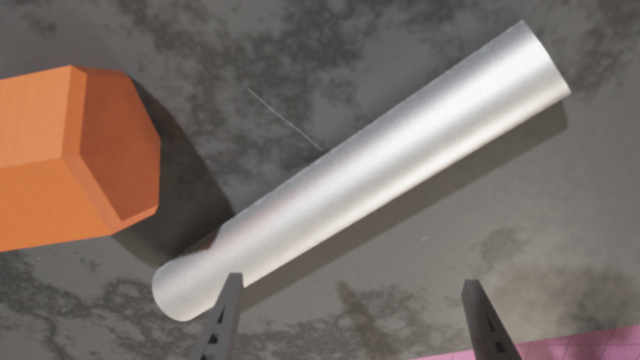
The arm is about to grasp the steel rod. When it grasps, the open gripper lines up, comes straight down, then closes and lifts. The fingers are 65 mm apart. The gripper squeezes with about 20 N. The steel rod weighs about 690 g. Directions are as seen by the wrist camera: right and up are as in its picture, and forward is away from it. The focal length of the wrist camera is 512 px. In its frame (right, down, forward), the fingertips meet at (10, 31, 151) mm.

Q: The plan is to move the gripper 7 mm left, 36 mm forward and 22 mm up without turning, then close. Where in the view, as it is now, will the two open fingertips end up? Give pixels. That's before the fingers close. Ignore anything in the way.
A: (237, 200) and (415, 205)

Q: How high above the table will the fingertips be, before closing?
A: 13 mm

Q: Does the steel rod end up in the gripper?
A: No.

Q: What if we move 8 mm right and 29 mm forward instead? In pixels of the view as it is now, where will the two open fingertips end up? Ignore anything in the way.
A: (278, 264) and (462, 269)

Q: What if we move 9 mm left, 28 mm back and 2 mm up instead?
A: (189, 296) and (458, 304)
